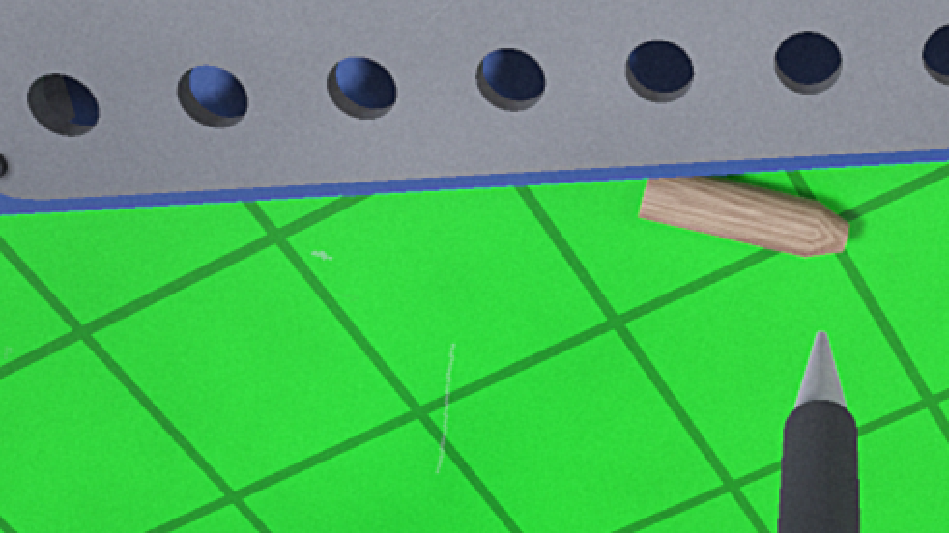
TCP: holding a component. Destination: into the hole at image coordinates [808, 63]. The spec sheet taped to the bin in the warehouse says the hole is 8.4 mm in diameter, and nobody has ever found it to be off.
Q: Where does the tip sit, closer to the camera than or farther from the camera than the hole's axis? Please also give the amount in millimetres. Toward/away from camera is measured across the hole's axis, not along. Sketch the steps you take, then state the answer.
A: Tip at (821, 335), hole at (808, 63)
Gap along the axis ≈ 10.5 mm
Pushed straight in, it lands at (822, 288)
Its miss has a component of 224.6 px farther from the camera
Scale that way ≈ 7.03 px/mm
Offset = 224.6 / 7.03 = 31.9 mm
Answer: farther, 31.9 mm
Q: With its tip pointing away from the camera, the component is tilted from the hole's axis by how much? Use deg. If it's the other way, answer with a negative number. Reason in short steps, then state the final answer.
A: Tip at (821, 335)
30 mm back along its center line: (819, 499)
If it were straight, that would be at (820, 513)
The difference has a component of 13.4 px closer to the camera
At about 7.88 px/mm, that's 13.4 / 7.88 = 1.7 mm
Its tail end leans asin(1.7 / 30) = 3° that way, so its tip points farther from the camera
Answer: 3
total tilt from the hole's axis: 3 degrees
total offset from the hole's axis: 32.0 mm
